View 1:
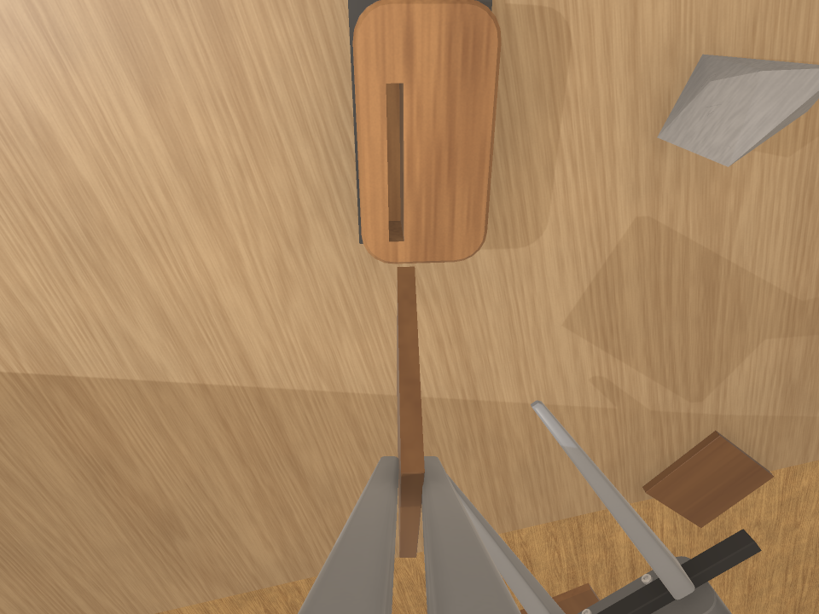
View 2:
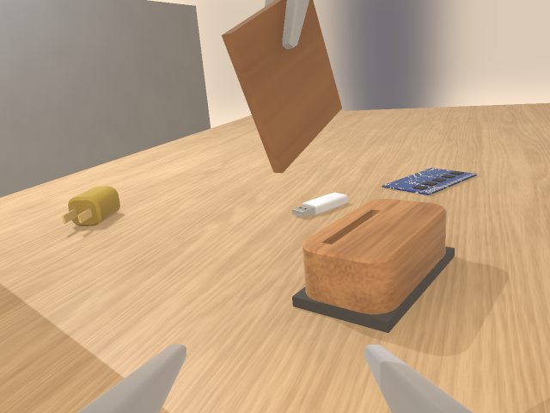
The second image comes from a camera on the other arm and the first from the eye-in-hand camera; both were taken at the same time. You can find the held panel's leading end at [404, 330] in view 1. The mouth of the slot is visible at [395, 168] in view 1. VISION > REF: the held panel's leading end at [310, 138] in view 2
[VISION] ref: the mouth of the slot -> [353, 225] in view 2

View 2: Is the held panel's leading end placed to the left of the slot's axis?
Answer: Yes
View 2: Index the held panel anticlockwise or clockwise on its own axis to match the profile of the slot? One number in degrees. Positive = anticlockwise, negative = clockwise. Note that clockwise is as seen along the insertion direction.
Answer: 0
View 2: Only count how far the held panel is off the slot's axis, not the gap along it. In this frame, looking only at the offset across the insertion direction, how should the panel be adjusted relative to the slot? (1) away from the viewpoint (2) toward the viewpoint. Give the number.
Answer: 1
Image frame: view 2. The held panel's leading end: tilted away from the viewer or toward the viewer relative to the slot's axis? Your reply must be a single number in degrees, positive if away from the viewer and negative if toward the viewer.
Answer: 16
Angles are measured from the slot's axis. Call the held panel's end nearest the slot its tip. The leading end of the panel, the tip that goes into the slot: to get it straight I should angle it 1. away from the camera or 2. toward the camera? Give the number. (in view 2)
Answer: 2
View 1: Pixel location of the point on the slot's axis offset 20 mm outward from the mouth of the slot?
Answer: [399, 185]
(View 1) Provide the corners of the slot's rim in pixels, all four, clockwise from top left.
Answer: [386, 83], [403, 83], [404, 241], [389, 241]
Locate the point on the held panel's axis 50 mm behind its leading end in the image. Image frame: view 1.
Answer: [409, 504]
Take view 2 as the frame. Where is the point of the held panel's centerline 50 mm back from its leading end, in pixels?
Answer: [272, 18]
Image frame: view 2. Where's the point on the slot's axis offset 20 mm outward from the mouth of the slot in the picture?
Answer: [352, 186]
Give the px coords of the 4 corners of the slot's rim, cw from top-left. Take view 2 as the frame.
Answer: [321, 242], [372, 209], [381, 210], [331, 244]
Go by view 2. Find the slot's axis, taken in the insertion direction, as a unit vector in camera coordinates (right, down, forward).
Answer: [0.08, 0.95, 0.30]
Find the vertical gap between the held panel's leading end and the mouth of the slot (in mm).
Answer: 49.5 mm
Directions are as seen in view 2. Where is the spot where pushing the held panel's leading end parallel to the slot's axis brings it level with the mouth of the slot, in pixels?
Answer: [317, 248]
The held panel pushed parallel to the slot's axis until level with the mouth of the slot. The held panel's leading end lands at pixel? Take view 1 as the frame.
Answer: [395, 259]
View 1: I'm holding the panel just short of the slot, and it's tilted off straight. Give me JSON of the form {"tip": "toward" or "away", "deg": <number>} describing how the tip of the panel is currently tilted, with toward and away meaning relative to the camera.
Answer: {"tip": "toward", "deg": 20}
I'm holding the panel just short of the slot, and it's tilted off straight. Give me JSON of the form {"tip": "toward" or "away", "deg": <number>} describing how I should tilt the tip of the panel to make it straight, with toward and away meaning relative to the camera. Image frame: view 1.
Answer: {"tip": "away", "deg": 20}
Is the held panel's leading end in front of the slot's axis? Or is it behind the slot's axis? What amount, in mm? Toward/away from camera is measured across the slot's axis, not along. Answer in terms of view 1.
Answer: Behind, 33.3 mm
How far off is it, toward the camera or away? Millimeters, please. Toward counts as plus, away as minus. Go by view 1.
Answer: -33.3 mm
